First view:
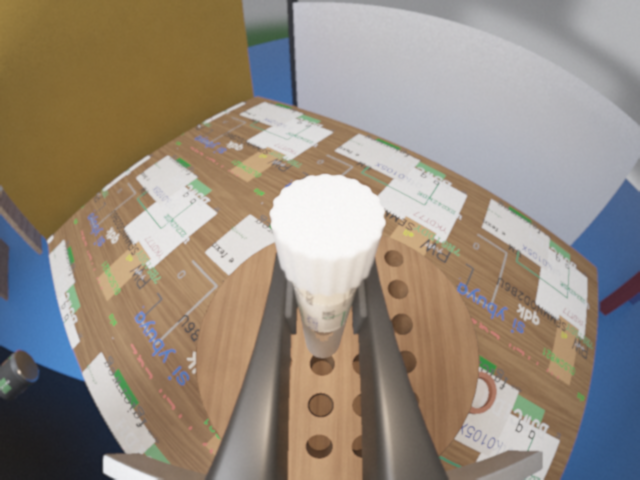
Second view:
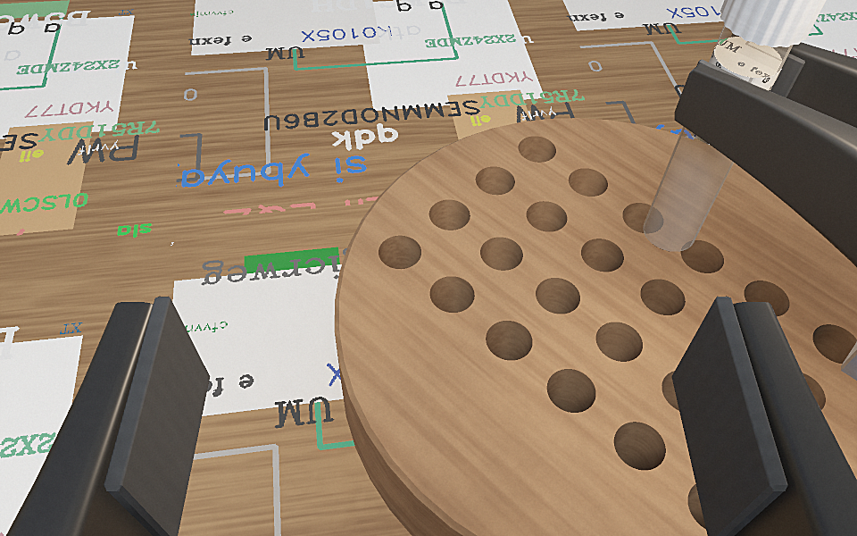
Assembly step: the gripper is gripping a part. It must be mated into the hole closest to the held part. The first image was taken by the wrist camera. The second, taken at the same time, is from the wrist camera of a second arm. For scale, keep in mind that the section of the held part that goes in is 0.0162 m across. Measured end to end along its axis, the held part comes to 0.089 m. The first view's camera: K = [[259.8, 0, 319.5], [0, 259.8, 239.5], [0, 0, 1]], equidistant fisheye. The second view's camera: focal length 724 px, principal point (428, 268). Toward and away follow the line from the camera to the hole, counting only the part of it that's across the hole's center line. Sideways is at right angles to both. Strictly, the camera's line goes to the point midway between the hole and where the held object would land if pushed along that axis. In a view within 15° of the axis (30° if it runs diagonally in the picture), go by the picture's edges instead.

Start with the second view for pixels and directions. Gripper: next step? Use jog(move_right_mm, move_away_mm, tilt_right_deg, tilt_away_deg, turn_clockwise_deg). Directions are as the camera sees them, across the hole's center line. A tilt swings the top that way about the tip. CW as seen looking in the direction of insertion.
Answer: jog(0.0, 0.2, 0, 0, 0)

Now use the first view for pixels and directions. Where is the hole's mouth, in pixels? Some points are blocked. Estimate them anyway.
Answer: (322, 363)

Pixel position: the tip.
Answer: (322, 341)

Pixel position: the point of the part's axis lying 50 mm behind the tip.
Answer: (324, 301)

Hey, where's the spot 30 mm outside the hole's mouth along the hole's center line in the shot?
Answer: (322, 355)

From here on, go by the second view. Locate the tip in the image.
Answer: (668, 233)

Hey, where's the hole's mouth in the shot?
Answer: (619, 341)

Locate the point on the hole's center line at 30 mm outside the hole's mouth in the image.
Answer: (639, 296)

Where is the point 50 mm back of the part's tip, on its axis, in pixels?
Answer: (724, 109)

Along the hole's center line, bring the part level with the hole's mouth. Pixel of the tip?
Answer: (619, 341)

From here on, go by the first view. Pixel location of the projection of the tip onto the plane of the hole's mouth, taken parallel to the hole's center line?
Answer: (321, 363)

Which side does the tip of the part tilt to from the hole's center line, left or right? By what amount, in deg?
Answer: 0°
